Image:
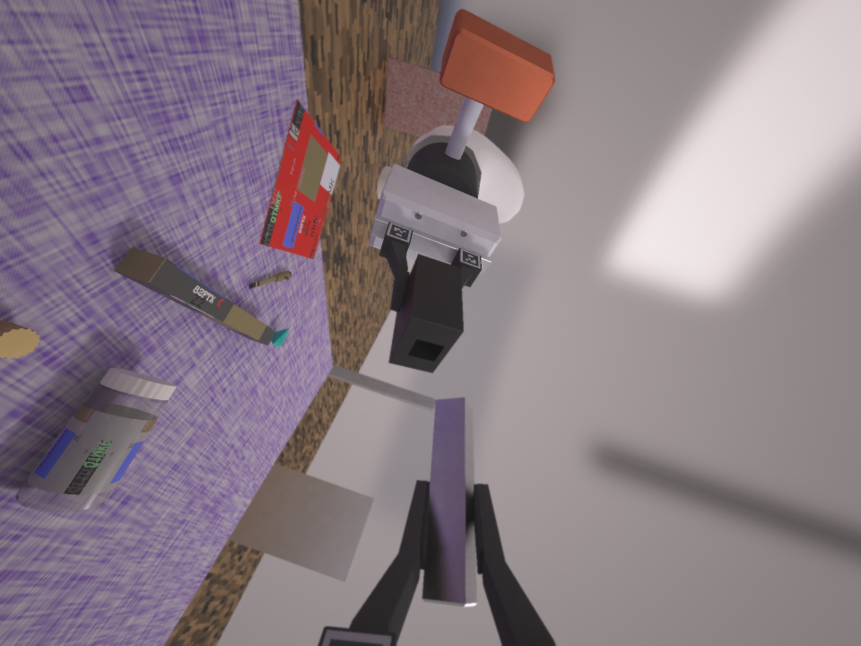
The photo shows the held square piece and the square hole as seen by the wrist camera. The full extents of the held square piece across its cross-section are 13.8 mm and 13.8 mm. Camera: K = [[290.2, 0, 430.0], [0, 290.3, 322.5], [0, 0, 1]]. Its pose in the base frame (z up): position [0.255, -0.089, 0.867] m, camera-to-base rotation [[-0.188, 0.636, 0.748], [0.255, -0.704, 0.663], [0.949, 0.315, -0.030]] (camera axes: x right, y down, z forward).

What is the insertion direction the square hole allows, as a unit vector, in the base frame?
[0.00, 0.98, -0.22]
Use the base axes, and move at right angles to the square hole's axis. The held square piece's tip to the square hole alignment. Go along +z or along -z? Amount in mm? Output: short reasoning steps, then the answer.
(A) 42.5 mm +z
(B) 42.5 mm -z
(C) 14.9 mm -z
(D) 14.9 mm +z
Move right ≈ -14.6 mm, along [-0.20, 0.22, 0.96]
Move to the far side ≈ -4.6 mm, along [0.98, 0.04, 0.19]
z: -14.6 × 0.96 + -4.6 × 0.19 = -14.9 mm
=> C
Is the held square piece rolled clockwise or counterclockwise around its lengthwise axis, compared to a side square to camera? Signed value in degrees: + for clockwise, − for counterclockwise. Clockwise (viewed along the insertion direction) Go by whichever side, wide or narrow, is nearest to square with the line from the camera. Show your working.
Across its tip, its midline runs from (441, 405) to (467, 403)
Square to the camera, that would run from (441, 403) to (468, 405)
So it's rolled about 17° counterclockwise
=> -17
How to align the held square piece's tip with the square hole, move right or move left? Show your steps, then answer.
Tip at (454, 404), square hole at (425, 350)
Gap along the axis ≈ 26.8 mm
Pushed straight in, it lands at (453, 356)
Its miss has a component of 28.0 px right
Scale that way ≈ 1.92 px/mm
Offset = 28.0 / 1.92 = 14.6 mm
=> left
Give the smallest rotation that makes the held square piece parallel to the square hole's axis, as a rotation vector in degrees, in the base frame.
[-2, 0, 0]
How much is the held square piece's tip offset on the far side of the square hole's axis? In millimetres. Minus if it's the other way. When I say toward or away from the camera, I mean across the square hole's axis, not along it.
+4.6
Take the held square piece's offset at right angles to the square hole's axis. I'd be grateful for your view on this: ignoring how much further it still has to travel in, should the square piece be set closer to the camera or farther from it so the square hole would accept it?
closer
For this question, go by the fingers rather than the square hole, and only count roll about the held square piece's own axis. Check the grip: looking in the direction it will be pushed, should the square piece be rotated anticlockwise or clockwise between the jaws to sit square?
It should be rotated clockwise between the jaws.
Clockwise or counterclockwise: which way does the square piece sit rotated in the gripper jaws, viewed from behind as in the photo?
Counterclockwise
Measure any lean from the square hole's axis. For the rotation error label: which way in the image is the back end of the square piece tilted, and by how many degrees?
Left, 2°
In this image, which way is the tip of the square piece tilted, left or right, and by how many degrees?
Right, 2 degrees
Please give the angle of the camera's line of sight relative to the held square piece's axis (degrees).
64
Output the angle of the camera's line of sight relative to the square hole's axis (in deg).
55
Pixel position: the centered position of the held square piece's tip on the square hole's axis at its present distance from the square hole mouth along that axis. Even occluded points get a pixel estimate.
(422, 398)
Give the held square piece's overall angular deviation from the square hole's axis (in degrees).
2
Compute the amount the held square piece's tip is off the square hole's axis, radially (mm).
15.3
